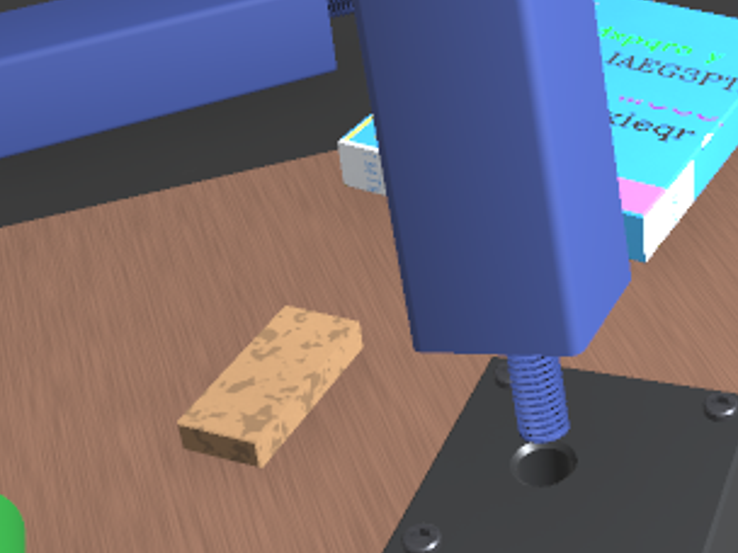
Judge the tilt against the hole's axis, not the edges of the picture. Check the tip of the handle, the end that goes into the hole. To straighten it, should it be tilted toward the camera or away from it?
Away from it
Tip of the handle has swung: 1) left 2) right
2
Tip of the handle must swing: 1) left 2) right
1
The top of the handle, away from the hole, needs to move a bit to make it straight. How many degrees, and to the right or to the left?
4° to the right
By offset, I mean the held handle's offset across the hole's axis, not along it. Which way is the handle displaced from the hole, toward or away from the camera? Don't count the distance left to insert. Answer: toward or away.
toward
